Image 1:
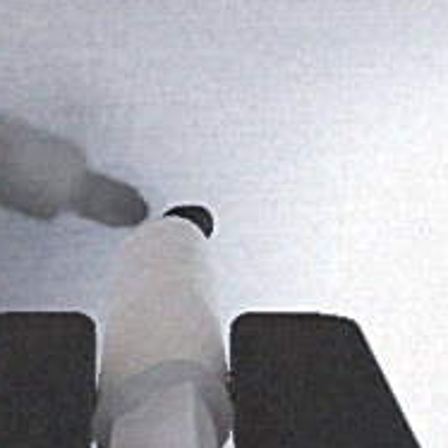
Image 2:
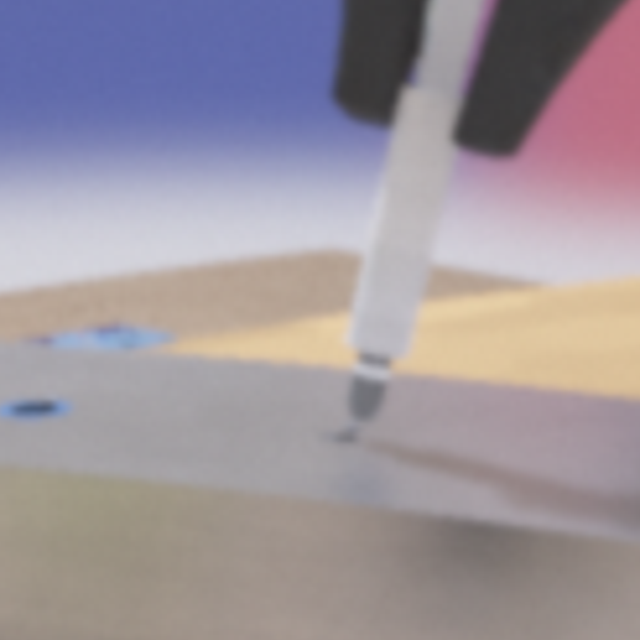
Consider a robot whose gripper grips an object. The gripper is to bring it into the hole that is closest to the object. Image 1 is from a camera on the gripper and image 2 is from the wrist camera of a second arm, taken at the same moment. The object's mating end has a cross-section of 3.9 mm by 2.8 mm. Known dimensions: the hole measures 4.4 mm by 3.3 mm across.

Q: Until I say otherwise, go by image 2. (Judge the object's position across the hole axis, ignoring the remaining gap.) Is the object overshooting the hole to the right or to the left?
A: right

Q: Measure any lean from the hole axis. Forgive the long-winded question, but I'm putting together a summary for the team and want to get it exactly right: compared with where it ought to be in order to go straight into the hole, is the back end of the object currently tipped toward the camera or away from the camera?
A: Toward

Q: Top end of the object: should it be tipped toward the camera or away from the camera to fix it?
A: away

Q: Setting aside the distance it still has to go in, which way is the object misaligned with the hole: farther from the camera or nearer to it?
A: Nearer

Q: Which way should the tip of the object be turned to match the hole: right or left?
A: Right

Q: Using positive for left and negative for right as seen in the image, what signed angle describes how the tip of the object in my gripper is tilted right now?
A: 11.6°
